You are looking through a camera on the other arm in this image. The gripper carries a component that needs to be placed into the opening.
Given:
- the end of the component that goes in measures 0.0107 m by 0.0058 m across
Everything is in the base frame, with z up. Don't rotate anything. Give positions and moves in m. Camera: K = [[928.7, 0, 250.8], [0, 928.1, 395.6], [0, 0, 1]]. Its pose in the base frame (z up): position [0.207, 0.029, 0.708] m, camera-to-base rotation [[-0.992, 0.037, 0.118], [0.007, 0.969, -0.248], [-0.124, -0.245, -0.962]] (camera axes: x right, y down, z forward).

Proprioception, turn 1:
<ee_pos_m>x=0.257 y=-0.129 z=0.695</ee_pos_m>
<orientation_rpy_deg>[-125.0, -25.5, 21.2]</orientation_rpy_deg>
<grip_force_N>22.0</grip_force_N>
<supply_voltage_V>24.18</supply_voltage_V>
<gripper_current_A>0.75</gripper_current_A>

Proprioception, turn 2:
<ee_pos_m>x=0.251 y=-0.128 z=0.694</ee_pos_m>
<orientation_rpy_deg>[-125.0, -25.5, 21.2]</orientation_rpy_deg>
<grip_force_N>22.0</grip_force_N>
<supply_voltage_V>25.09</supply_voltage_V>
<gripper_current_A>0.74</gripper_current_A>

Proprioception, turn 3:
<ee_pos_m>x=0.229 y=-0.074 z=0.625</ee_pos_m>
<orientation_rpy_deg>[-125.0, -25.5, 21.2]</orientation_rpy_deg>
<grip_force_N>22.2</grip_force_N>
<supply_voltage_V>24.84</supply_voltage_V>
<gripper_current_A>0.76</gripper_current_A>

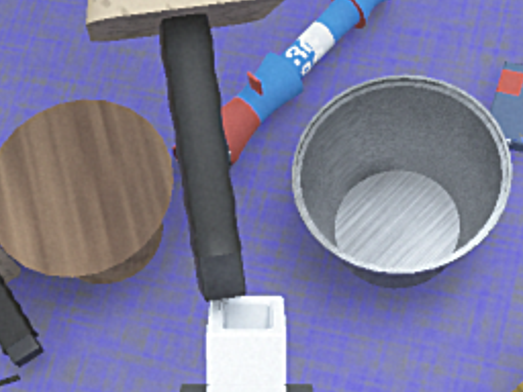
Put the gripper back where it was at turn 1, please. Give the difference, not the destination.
x=0.028 y=-0.055 z=0.070
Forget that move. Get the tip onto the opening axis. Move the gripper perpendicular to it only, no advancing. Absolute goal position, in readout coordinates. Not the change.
x=0.225 y=-0.073 z=0.626
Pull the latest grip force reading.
22.2 N
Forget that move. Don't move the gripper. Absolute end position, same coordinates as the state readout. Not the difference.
x=0.229 y=-0.074 z=0.625
